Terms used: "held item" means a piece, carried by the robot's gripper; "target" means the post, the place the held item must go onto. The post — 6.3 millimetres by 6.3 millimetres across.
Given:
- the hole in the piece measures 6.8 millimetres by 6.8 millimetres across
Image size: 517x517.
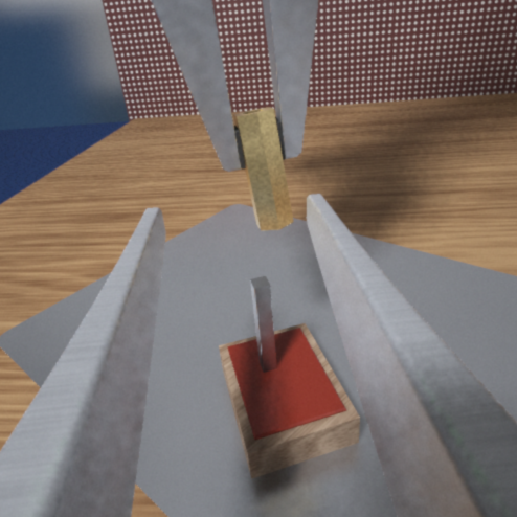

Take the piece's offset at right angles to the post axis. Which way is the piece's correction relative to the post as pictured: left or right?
Left
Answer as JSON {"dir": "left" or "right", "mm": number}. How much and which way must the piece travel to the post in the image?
{"dir": "left", "mm": 8}
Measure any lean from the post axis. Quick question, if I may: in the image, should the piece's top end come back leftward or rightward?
It should come back 6° rightward.
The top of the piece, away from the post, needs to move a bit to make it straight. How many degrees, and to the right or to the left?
6° to the right
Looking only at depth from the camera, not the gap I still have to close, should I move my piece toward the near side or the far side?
Toward the near side.
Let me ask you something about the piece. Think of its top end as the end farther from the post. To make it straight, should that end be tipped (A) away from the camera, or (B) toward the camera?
B
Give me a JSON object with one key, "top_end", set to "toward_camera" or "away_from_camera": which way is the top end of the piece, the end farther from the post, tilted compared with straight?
{"top_end": "away_from_camera"}
